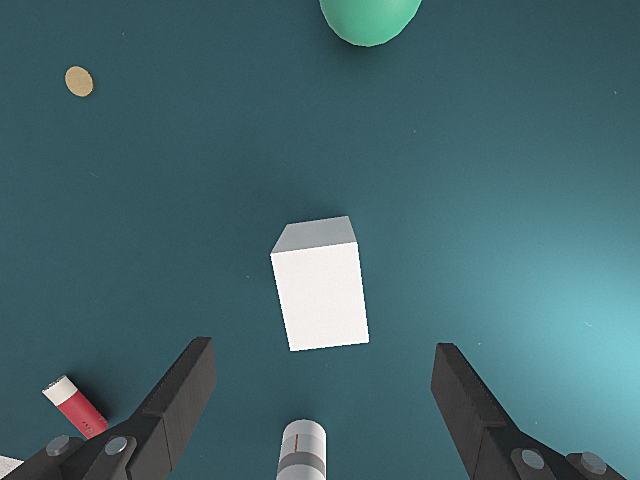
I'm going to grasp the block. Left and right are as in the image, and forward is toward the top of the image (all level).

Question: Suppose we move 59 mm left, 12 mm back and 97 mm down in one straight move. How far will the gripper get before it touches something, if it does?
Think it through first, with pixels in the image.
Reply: Path of the gripper's tip: (323, 363) to (247, 288)
Height above the table: 122 mm to 25 mm
After 59 mm, a finger hits the block at (351, 332).
Answer: About 59 mm
